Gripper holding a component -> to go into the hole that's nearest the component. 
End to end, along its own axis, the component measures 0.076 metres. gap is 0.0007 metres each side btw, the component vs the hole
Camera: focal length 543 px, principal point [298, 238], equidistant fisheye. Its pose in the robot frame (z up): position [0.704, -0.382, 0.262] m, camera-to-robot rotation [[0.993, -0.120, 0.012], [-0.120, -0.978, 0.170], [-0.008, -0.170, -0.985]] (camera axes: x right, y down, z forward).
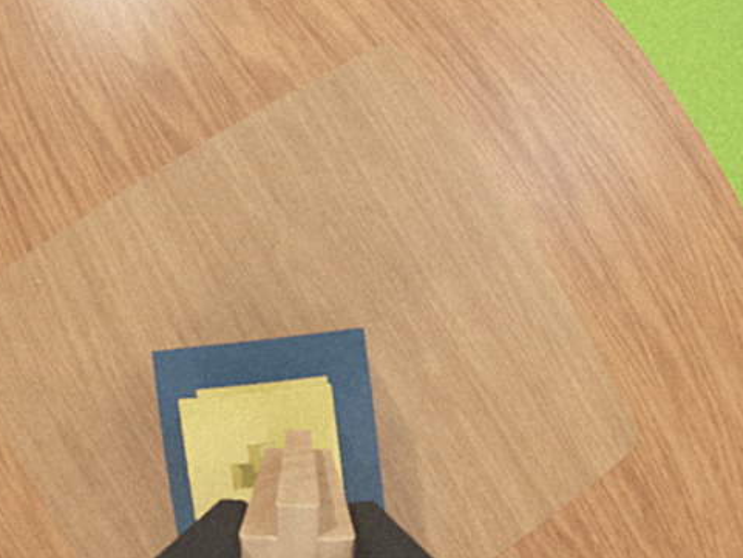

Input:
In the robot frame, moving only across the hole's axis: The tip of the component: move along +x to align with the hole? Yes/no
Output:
No

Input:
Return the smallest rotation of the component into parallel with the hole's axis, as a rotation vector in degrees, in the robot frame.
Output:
[0, 0, 0]

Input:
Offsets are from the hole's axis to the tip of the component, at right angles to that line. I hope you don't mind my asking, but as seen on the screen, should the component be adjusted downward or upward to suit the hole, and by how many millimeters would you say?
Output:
Downward, 7.9 mm

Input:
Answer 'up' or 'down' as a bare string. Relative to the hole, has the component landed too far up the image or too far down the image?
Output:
up

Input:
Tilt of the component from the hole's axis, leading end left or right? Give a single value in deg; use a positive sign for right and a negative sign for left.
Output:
0

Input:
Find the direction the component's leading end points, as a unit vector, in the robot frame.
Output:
[0.00, 0.00, -1.00]

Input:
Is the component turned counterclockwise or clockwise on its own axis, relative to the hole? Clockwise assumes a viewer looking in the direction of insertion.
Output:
Clockwise

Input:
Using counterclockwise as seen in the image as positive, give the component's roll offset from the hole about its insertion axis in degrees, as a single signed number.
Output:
-8

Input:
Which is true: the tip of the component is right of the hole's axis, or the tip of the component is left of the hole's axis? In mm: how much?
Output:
Right, 11.2 mm

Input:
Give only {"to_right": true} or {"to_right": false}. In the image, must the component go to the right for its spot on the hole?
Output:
{"to_right": false}

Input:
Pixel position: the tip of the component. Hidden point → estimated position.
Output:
[298, 460]

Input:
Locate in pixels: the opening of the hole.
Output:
[264, 474]

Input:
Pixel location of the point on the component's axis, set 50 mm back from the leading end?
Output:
[297, 510]

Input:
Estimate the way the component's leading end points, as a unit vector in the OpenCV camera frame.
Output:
[0.00, 0.18, 0.98]

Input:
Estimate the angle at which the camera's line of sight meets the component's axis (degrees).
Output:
13°

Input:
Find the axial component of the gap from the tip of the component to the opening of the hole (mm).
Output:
10.9 mm

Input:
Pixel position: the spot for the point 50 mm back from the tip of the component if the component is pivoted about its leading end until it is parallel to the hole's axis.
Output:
[296, 511]

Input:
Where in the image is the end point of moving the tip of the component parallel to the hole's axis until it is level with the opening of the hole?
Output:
[298, 452]
